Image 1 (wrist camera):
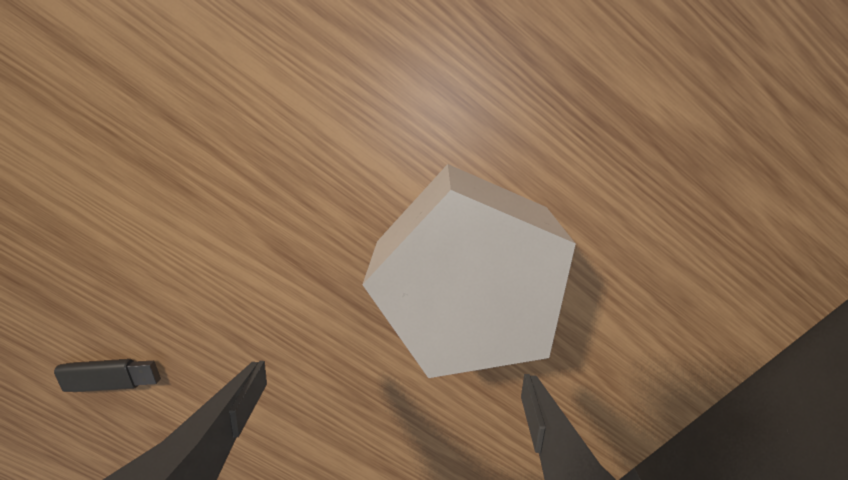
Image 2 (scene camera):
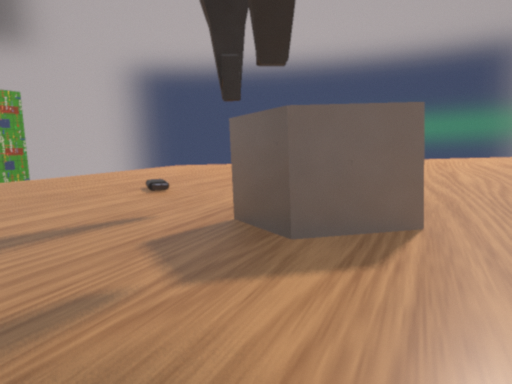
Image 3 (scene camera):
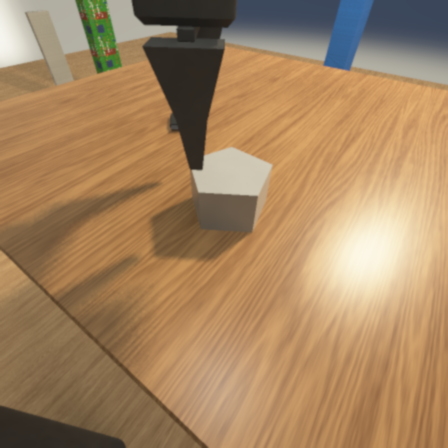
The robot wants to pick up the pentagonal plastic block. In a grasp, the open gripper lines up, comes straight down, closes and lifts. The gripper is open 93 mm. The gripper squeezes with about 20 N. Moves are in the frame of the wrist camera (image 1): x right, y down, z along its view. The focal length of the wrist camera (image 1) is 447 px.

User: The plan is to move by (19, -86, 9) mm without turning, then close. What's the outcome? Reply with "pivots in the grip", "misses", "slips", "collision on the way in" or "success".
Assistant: misses

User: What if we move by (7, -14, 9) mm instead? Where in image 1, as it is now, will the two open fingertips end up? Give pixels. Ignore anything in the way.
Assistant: (293, 328) and (536, 340)

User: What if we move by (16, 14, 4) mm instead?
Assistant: (312, 405) and (561, 417)

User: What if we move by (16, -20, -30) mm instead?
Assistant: (285, 336) and (600, 351)

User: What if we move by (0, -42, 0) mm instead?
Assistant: (266, 255) and (522, 267)

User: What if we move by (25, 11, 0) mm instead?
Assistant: (335, 402) and (591, 415)

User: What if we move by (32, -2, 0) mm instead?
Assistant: (353, 365) and (610, 378)

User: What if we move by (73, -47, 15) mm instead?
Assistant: (462, 243) and (697, 254)
